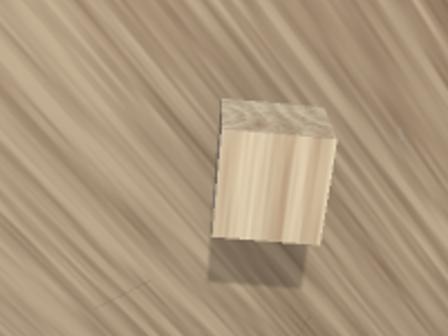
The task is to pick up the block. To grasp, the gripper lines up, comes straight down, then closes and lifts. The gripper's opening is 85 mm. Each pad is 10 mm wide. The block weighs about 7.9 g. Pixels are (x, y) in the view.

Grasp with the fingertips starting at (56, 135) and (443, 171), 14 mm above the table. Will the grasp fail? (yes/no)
no
